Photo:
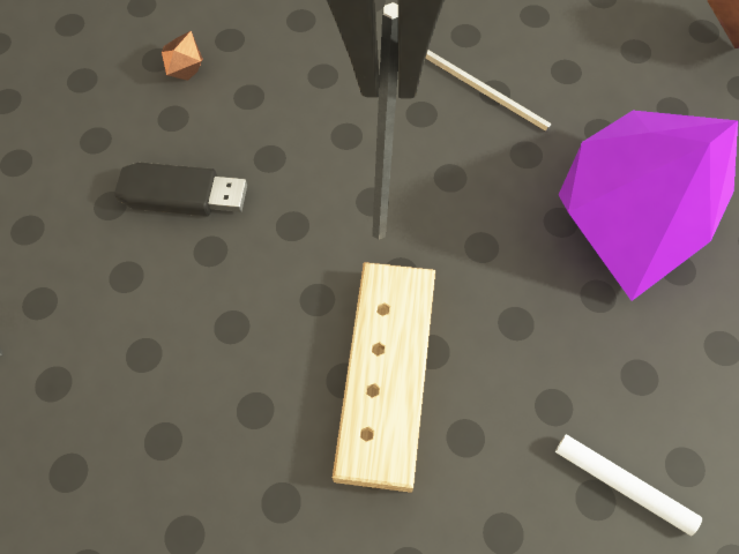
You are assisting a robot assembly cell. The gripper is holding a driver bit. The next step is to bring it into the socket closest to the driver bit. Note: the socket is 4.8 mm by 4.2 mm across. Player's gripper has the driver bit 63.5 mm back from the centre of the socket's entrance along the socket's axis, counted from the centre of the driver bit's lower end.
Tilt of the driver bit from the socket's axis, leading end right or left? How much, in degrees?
2° left

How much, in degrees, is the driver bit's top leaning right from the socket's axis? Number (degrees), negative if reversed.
2

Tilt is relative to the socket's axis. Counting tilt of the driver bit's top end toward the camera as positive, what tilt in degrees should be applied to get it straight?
4°

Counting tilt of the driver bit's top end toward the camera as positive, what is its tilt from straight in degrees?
-4°

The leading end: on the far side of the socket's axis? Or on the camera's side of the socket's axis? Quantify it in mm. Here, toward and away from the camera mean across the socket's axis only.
4.3 mm to the camera's side

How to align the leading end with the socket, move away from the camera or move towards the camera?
away
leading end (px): [379, 233]
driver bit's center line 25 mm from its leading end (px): [382, 176]
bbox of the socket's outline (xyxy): [376, 303, 389, 315]
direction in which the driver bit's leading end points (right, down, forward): [-0.02, 0.47, 0.88]
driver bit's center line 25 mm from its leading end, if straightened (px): [378, 182]
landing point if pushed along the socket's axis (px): [380, 321]
